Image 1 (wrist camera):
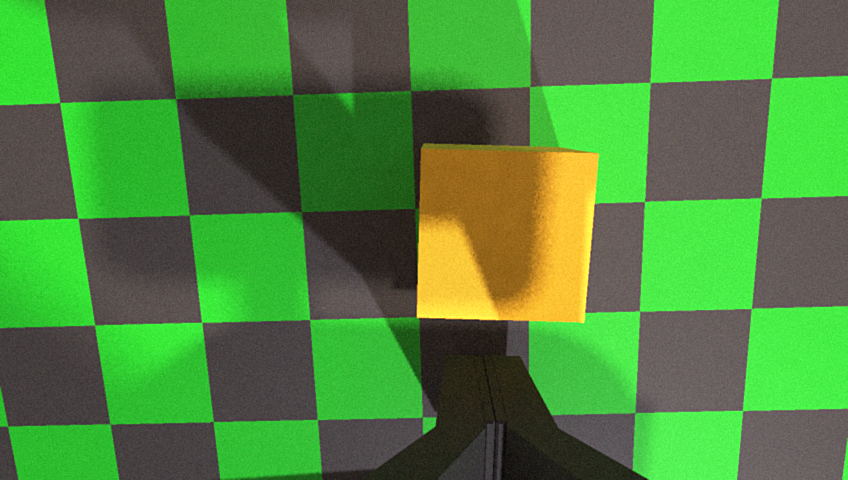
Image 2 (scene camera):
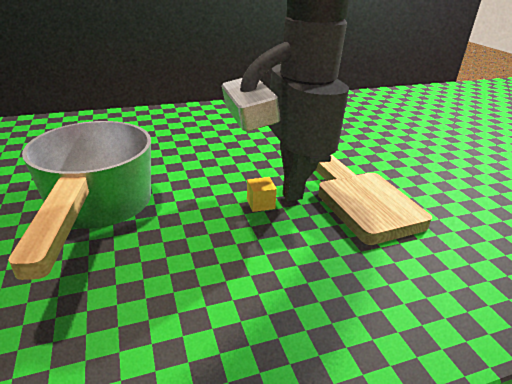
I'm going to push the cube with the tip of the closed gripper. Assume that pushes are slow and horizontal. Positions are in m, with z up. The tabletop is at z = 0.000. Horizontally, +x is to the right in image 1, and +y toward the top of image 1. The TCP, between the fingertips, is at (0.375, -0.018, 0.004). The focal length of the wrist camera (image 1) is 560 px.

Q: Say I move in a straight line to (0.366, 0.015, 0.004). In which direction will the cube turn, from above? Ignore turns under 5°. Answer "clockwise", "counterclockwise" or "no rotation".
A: clockwise

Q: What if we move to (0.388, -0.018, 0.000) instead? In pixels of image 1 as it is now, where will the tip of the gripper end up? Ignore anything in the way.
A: (544, 391)

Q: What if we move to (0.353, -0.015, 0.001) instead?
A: (370, 379)
